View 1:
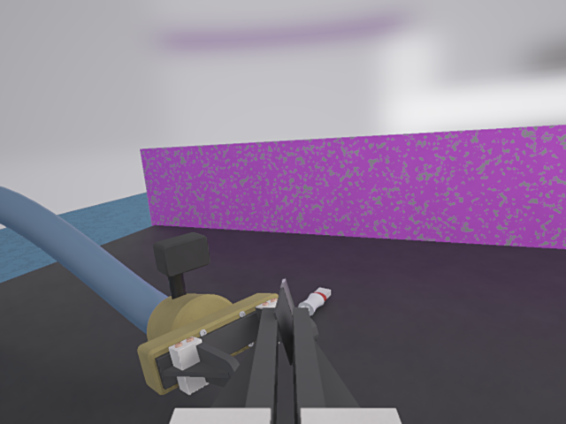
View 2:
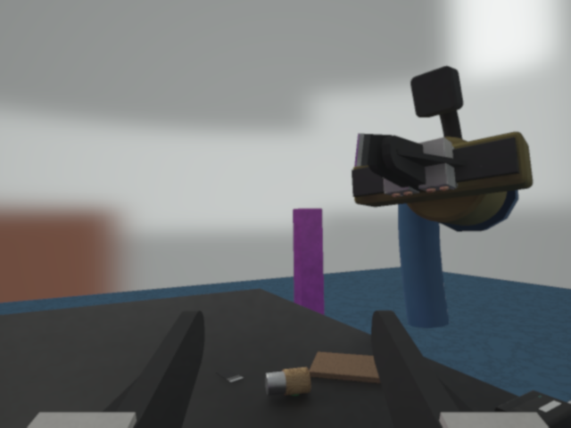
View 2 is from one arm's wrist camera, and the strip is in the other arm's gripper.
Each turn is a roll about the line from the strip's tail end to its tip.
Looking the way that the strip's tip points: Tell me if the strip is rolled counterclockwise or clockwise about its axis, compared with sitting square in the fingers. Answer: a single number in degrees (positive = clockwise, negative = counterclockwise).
-18
